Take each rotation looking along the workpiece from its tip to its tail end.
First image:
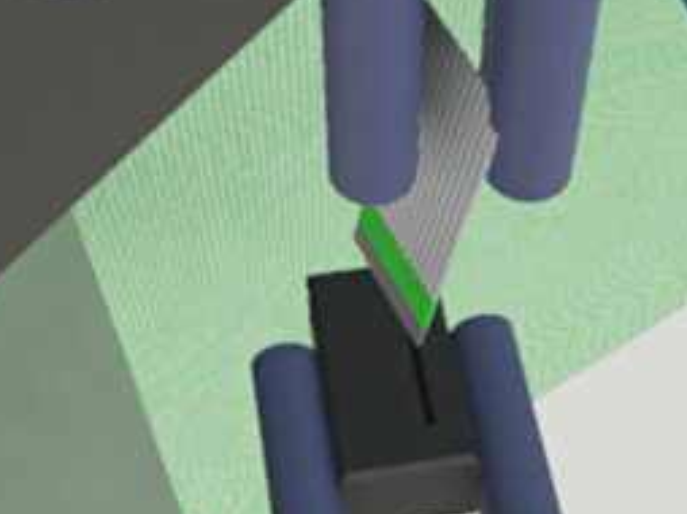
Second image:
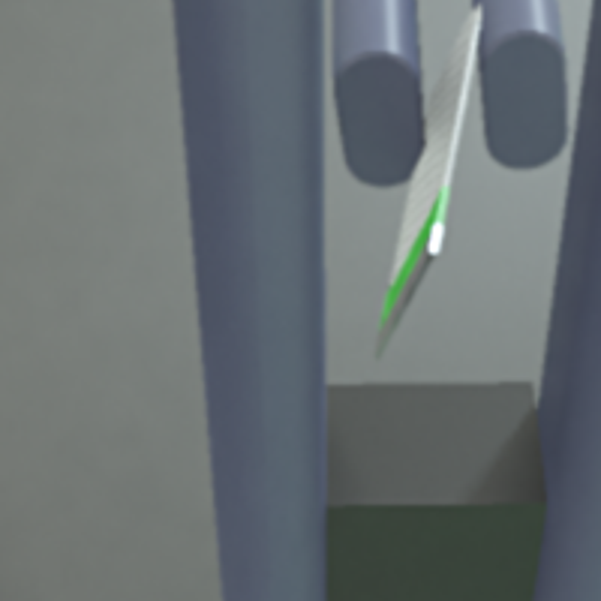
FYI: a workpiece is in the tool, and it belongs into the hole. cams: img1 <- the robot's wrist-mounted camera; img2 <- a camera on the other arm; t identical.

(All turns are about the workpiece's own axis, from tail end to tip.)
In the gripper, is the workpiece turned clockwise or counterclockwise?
clockwise
